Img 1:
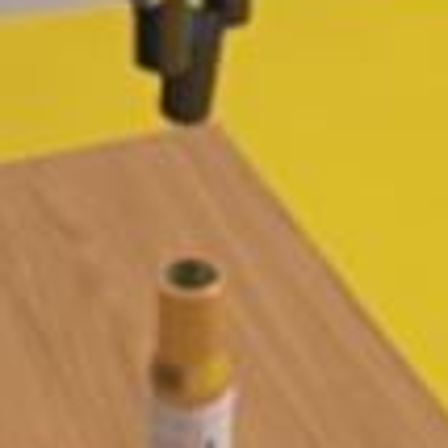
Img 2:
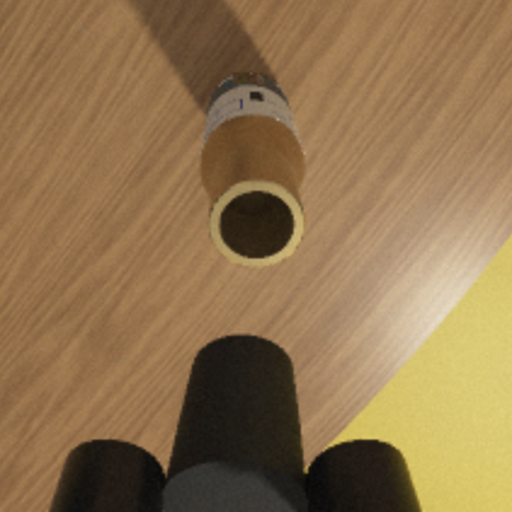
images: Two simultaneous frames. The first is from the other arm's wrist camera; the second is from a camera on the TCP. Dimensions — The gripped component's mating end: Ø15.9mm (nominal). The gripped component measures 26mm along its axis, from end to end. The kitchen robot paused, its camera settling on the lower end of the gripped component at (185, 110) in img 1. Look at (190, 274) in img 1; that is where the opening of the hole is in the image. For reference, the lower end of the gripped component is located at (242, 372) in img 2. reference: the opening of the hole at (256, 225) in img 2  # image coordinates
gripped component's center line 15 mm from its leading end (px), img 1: (189, 61)
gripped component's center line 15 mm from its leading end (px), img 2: (238, 443)
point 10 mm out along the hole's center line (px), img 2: (258, 243)
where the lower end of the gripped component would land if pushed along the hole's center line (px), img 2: (240, 225)
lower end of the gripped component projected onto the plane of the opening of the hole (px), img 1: (183, 280)

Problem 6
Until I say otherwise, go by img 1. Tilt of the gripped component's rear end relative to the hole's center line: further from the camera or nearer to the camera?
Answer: nearer

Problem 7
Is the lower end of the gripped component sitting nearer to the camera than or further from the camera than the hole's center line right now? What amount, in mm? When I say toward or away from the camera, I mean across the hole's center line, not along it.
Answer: nearer, 2.9 mm

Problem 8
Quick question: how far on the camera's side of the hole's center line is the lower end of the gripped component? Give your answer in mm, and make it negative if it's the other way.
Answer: 2.9

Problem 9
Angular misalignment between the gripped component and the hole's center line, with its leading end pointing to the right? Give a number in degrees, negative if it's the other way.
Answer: -4

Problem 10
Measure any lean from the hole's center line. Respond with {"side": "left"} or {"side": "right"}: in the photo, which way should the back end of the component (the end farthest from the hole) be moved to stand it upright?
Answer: {"side": "left"}

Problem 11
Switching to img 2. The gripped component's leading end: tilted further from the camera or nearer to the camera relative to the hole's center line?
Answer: nearer

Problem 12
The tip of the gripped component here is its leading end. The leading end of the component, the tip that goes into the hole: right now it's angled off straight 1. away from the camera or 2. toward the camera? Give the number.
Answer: 2

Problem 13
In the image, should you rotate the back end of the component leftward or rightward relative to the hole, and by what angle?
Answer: Rightward, 3°

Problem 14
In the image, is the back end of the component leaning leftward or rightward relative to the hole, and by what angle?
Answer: Leftward, 3°
